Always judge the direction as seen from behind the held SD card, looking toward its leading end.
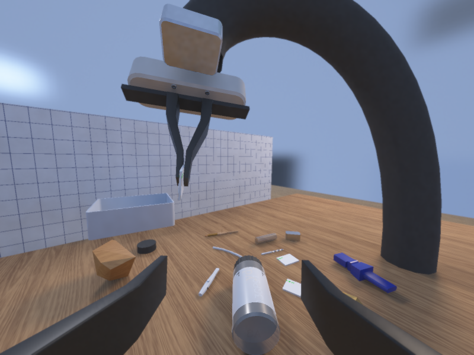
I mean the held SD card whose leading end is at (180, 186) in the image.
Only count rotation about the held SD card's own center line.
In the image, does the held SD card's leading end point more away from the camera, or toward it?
toward
